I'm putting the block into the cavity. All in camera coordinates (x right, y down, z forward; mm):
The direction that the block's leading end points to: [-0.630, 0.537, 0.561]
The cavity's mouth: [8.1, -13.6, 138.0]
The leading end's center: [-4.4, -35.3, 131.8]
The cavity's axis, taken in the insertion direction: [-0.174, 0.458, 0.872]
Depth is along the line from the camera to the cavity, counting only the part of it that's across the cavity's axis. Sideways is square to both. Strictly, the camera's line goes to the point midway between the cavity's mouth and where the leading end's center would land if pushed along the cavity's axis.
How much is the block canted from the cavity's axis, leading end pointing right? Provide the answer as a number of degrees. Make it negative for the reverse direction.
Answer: -25

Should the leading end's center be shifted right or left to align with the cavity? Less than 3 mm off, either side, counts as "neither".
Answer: right

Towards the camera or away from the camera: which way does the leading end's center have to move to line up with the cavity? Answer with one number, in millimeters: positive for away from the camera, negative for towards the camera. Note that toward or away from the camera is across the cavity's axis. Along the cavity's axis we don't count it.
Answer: -12.3

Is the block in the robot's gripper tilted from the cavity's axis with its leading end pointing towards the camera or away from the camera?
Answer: towards
